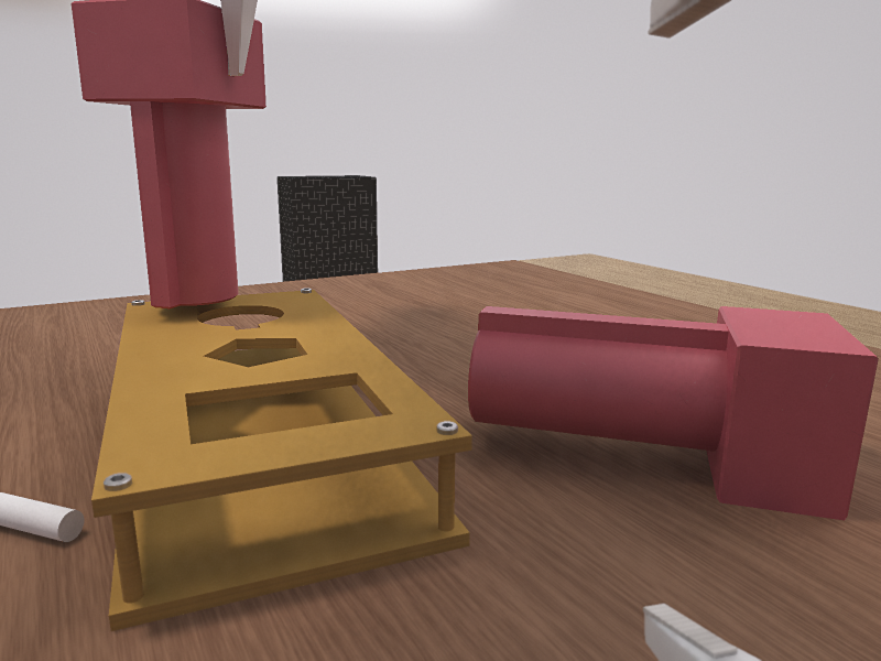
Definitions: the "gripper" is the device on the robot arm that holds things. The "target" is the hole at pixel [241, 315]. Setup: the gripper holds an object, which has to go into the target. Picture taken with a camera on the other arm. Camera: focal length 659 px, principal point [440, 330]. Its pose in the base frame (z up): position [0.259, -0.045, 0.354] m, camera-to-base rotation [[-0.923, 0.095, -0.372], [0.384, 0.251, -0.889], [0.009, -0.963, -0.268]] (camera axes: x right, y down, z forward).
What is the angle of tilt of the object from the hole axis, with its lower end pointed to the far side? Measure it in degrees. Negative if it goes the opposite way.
0

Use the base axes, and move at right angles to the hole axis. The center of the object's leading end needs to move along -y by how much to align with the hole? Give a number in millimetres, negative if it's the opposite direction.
-18.4

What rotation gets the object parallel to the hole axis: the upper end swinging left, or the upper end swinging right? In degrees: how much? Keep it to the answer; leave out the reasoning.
0°

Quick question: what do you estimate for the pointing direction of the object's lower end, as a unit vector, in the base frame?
[0.01, 0.00, -1.00]

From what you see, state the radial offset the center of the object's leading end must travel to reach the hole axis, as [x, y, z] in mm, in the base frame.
[-19.2, 18.4, 0.0]

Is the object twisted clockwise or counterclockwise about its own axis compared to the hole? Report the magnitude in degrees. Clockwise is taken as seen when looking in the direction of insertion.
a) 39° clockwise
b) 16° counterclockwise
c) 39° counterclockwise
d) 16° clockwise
a

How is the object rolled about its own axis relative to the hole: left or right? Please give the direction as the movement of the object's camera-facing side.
left

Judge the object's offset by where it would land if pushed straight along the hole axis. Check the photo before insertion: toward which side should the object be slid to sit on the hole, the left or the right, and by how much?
The right, 20.4 mm

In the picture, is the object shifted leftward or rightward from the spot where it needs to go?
It's shifted leftward.

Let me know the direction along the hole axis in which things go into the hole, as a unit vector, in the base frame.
[0.00, 0.00, -1.00]

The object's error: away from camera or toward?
Away from the camera.

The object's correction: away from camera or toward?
Toward the camera.

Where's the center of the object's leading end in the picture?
[196, 297]

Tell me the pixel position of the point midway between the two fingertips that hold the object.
[177, 77]

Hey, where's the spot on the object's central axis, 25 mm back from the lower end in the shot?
[192, 247]

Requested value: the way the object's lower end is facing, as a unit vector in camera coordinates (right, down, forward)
[-0.01, 0.96, 0.26]

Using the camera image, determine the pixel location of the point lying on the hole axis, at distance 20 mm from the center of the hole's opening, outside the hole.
[238, 275]

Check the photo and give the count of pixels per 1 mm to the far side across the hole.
0.5

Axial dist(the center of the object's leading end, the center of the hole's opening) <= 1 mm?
no

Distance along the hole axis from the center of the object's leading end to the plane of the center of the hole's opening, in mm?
6.7 mm

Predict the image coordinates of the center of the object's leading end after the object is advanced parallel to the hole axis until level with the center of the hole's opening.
[197, 310]

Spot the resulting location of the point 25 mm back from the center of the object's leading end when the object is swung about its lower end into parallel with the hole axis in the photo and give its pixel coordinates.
[192, 247]

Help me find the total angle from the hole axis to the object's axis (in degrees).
0
